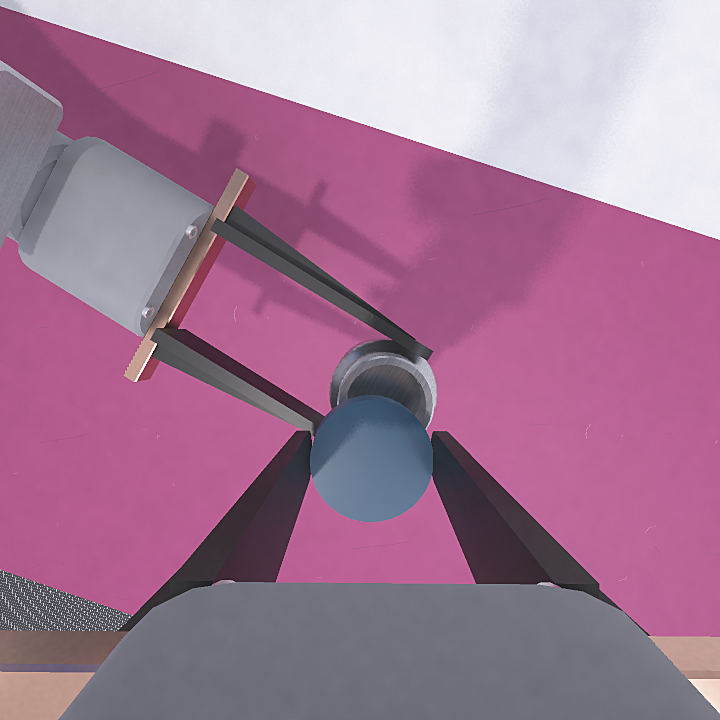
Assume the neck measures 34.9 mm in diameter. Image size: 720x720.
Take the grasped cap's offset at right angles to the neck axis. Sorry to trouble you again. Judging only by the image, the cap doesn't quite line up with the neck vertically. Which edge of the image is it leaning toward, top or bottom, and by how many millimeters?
Bottom, 16.4 mm
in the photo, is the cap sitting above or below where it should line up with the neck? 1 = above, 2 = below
2
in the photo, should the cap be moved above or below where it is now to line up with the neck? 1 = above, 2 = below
1
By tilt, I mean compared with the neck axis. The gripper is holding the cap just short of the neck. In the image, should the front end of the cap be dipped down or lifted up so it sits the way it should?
up
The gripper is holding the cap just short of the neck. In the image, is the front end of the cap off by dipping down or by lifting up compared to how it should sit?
down
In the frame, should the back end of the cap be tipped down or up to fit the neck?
down
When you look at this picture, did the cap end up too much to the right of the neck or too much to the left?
left
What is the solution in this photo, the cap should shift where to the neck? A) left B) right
B
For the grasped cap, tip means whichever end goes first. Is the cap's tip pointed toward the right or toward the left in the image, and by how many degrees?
Toward the left, 3°
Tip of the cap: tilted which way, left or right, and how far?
3° to the left
